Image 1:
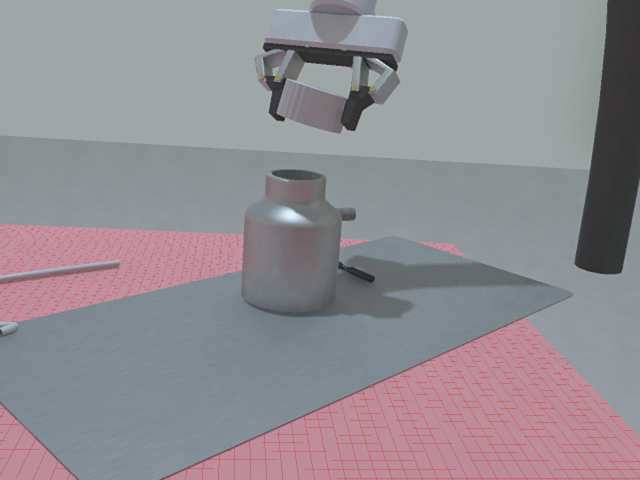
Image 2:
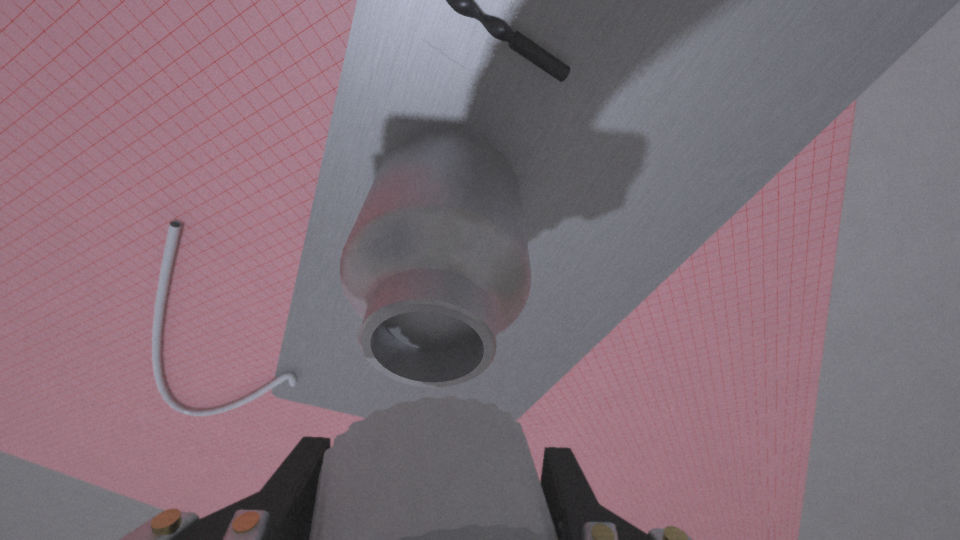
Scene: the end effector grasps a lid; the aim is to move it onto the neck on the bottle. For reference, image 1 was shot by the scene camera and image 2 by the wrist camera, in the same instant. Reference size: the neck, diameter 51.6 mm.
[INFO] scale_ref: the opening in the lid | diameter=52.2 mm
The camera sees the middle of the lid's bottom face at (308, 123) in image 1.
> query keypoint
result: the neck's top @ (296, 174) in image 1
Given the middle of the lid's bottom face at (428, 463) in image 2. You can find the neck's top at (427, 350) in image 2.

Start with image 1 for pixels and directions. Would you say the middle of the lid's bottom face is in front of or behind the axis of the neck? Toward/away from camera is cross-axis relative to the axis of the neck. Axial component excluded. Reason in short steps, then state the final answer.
Image 1: leading end at (308, 123), neck at (296, 174)
Image 2: leading end at (428, 463), neck at (427, 350)
Let g be the gap along the axis, d the offset away from image 1's camera, and s the offset to the right in image 1
s ≈ 7.3 mm
In image 1 it looks 43.7 mm out along the axis: 0.98 g + 0.2 d = 43.7
In image 2 it looks 30.8 mm out along the axis: 0.79 g - 0.52 d - 0.31 s = 30.8
Solving: g = 43.9 mm, d = 3.2 mm
Final answer: behind
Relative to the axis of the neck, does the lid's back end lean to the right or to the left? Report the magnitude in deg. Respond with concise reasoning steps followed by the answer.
Leading end at (308, 123)
20 mm back along its center line: (316, 99)
If it were straight, that would be at (310, 98)
The difference has a component of 5.4 px to the right
At about 1.21 px/mm, that's 5.4 / 1.21 = 4.5 mm
Its back end leans asin(4.5 / 20) = 13° that way, so its leading end points to the left
Final answer: 13 deg right
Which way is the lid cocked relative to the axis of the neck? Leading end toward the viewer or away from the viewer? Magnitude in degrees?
3 deg toward
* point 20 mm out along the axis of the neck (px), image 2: (421, 398)
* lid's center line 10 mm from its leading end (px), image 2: (431, 500)
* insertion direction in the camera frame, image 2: [0.01, -0.65, 0.76]
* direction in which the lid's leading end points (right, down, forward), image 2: [-0.19, -0.54, 0.82]
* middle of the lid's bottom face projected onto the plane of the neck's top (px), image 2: (441, 340)
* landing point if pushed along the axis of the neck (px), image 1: (305, 174)
